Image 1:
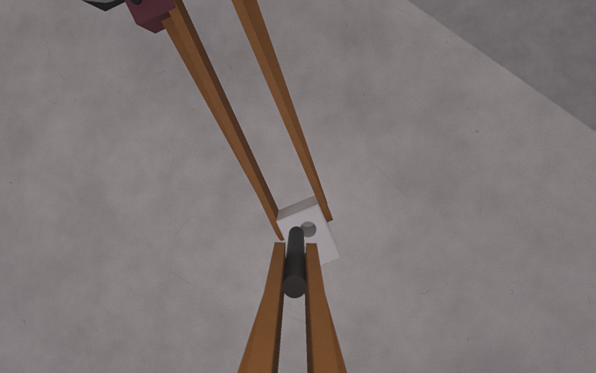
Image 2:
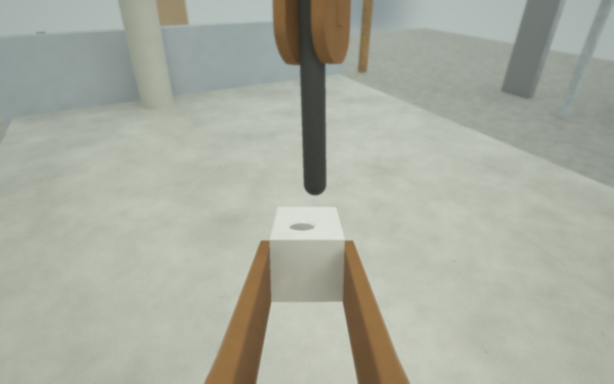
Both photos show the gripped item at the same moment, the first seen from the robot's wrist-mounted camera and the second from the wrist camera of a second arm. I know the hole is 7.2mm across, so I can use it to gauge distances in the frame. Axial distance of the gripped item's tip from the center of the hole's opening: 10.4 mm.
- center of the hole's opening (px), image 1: [308, 230]
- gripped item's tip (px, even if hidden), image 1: [296, 232]
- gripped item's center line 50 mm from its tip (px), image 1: [294, 279]
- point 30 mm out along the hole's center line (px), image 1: [310, 257]
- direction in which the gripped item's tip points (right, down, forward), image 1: [0.00, -0.12, 0.99]
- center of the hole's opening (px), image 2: [301, 225]
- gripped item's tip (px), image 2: [315, 194]
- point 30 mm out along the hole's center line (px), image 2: [301, 120]
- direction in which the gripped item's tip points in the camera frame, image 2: [0.03, 0.94, 0.33]
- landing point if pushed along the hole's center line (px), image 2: [315, 230]
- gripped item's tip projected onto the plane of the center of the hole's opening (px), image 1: [296, 224]
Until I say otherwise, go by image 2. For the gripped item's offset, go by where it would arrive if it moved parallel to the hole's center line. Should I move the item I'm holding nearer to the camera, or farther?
I should move it farther.
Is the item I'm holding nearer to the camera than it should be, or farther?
It's nearer than it should be.
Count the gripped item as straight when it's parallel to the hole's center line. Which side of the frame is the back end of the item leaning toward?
Left
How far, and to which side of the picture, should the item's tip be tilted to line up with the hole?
2° to the left
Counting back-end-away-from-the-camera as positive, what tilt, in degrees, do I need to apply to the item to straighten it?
4 degrees
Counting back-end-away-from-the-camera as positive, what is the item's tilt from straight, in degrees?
-4 degrees
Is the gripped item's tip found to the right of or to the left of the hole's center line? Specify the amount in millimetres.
right, 3.7 mm
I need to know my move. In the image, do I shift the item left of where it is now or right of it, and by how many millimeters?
Left of it, 3.7 mm
